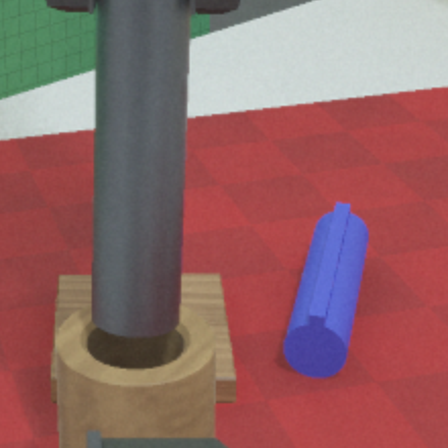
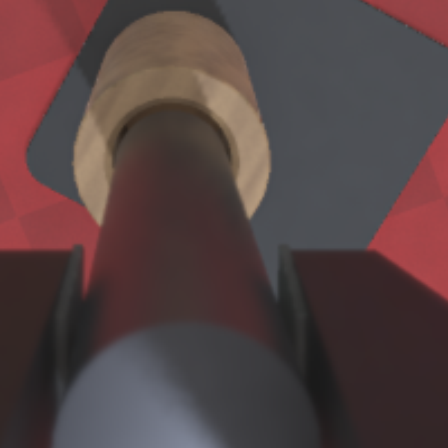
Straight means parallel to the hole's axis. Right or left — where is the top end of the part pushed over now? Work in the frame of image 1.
It is pushed over to the right.

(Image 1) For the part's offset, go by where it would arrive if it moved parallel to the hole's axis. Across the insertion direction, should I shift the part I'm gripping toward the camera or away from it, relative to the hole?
I should shift it toward the camera.

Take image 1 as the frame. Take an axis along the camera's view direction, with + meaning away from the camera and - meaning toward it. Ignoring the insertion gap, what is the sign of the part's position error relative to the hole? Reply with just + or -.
+

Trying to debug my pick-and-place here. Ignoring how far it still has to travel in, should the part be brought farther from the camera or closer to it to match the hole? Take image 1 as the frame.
Closer

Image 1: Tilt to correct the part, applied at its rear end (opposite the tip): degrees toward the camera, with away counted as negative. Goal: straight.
7°
